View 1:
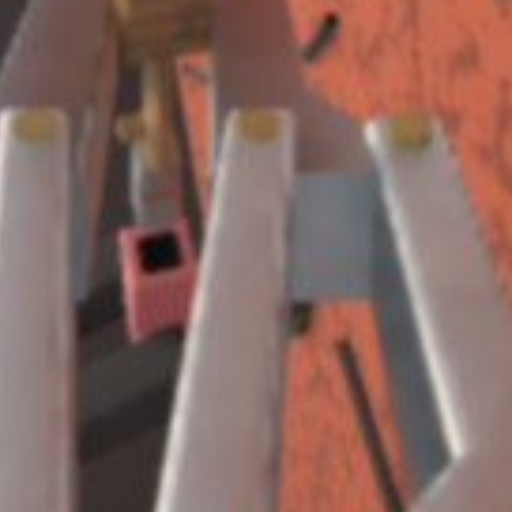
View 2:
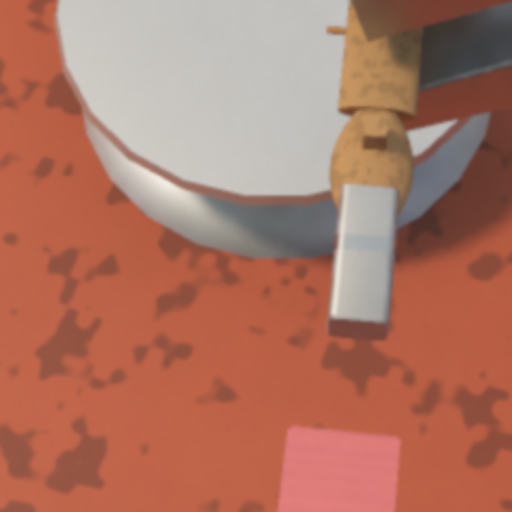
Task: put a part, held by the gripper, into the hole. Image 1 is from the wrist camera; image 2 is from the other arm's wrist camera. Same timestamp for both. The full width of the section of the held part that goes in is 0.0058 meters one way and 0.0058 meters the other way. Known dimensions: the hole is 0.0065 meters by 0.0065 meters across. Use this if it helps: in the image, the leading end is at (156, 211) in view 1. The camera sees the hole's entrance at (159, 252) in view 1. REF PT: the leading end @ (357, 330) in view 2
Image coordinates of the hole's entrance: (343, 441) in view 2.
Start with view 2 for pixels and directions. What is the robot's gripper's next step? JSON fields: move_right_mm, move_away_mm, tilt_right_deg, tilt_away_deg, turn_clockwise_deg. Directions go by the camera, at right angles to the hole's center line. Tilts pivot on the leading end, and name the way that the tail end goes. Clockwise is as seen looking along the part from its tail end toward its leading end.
{"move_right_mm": -0.3, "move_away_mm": 0.0, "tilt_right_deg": 1, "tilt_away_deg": -3, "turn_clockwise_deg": 0}
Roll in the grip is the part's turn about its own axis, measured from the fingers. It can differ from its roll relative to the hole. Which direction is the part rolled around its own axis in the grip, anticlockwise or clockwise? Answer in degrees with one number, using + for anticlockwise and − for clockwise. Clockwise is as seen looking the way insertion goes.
14
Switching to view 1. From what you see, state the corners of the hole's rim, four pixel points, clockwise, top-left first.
(133, 237), (176, 227), (185, 267), (141, 277)
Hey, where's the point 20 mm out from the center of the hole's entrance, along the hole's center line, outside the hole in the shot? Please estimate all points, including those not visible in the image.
(154, 167)
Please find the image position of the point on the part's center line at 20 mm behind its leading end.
(157, 118)
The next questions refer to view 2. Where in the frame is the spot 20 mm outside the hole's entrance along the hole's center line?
(365, 231)
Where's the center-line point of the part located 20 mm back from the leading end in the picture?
(374, 138)
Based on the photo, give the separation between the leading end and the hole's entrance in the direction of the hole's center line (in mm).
10.3
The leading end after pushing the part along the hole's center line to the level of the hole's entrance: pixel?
(346, 442)
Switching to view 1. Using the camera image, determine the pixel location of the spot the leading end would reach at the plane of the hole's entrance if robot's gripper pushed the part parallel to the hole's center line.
(159, 254)
